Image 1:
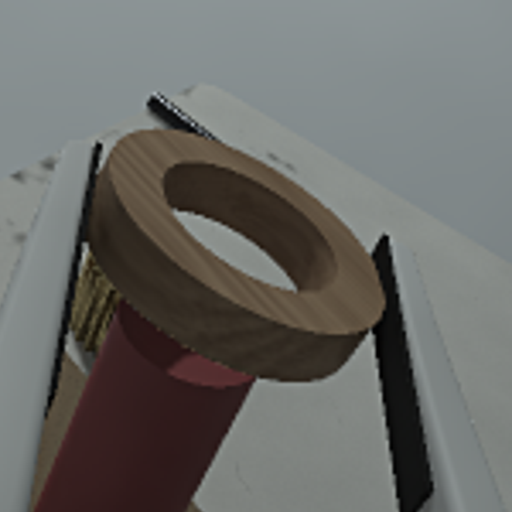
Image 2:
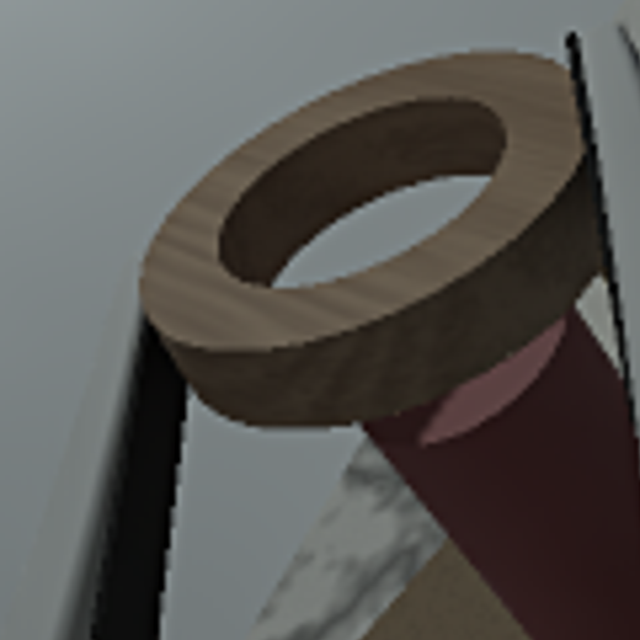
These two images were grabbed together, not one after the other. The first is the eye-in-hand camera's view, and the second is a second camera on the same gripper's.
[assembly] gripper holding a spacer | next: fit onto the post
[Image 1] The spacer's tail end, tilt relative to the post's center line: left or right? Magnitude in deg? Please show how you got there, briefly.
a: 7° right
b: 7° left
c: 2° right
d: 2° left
Bottom at (220, 272)
10 mm back along its center line: (261, 209)
If it were straight, that would be at (251, 208)
The difference has a component of 10.0 px right
At about 8.5 px/mm, that's 10.0 / 8.5 = 1.2 mm
Its tail end leans asin(1.2 / 10) = 7° that way, so its bottom points left
=> a
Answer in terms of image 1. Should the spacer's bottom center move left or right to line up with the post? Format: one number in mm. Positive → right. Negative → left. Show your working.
Bottom at (220, 272), post at (193, 329)
Gap along the axis ≈ 9.3 mm
Pushed straight on, it lands at (194, 328)
Its miss has a component of 0.4 px right
Scale that way ≈ 7.89 px/mm
Offset = 0.4 / 7.89 = 0.1 mm
=> -0.1
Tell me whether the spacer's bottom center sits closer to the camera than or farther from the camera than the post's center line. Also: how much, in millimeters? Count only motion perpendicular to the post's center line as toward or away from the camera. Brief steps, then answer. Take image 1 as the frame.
Image 1: bottom at (220, 272), post at (193, 329)
Image 2: bottom at (399, 266), post at (456, 350)
Let g be the gap along the axis, d the offset away from image 1's camera, and s the offset to the right in image 1
s ≈ 0.1 mm
In image 1 it looks 7.7 mm out along the axis: 0.8 g + 0.6 d = 7.7
In image 2 it looks 0.3 mm across the axis (right is positive): 0.61 d + 0.79 s = 0.3
Solving: g = 9.4 mm, d = 0.4 mm
=> Farther, 0.4 mm
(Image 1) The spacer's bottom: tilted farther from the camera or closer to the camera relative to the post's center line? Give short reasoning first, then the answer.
If it were straight, the spacer would be seen about 57° from end-on
It's seen about 62° from end-on
Its tail end leans 62 - 57 = 5° farther from the camera, so its bottom points closer to the camera
=> Closer
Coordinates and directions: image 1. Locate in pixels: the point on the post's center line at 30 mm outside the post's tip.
(285, 133)
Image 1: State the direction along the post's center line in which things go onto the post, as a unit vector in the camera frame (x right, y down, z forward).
[-0.36, 0.77, 0.52]
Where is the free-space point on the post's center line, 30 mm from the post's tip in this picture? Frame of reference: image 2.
(250, 70)
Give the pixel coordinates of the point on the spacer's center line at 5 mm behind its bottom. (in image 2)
(374, 216)
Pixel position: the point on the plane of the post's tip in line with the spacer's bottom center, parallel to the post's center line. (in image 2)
(458, 347)
